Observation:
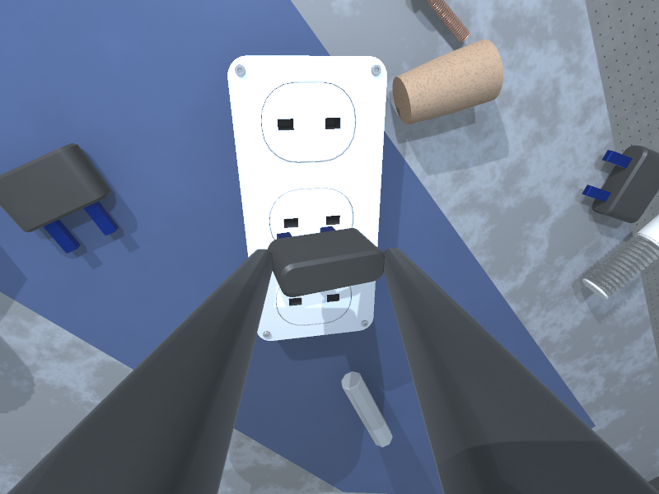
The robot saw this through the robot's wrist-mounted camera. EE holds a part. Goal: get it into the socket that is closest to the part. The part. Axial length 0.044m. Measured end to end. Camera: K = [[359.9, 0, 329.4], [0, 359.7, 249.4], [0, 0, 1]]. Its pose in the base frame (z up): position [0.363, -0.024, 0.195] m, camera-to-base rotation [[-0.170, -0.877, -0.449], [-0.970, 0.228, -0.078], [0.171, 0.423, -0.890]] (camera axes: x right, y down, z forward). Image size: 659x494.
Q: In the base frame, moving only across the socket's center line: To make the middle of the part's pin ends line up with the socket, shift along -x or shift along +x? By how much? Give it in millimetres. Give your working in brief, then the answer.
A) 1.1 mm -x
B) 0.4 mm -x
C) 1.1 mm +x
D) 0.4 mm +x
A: Move right ≈ 5.4 mm, along [0.09, -1.00, 0.00]
Move farther from the camera ≈ -0.6 mm, along [-1.00, -0.09, 0.00]
x: 5.4 × 0.09 + -0.6 × -1.0 = 1.1 mm
=> C

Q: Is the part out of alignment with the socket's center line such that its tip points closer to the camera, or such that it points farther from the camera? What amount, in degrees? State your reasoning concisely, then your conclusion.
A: Tip at (304, 233)
30 mm back along its center line: (324, 259)
If it were straight, that would be at (312, 260)
The difference has a component of 3.5 px farther from the camera
At about 2.09 px/mm, that's 3.5 / 2.09 = 1.7 mm
Its back end leans asin(1.7 / 30) = 3° that way, so its tip points closer to the camera
=> Closer, 3°

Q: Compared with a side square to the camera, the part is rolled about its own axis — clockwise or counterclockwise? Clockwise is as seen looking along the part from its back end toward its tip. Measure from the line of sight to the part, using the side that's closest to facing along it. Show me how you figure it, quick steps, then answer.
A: Across its tip, its midline runs from (276, 237) to (331, 229)
Square to the camera, that would run from (281, 250) to (327, 215)
So it's rolled about 32° clockwise
=> Clockwise

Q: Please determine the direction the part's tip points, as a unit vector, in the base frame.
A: [0.04, 0.17, -0.98]

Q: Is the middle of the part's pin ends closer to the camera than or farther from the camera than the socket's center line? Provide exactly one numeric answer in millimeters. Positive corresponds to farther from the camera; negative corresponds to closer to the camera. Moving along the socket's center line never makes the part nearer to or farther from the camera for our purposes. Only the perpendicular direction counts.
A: 0.6

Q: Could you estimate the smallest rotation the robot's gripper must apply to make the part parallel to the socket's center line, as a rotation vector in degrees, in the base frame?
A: [-10, 2, 0]

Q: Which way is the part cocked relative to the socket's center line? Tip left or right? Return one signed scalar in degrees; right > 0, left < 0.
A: -10

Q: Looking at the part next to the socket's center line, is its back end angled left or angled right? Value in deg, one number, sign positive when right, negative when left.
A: 10

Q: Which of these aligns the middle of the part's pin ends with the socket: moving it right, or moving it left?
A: Right

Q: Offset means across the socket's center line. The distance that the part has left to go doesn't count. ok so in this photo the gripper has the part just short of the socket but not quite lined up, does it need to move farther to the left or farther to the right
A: farther to the right
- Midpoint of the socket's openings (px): (312, 221)
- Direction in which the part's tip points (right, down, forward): [-0.34, -0.41, 0.84]
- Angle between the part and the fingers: 19°
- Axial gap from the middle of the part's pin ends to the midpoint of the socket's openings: 9.9 mm
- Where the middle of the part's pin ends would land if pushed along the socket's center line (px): (302, 225)
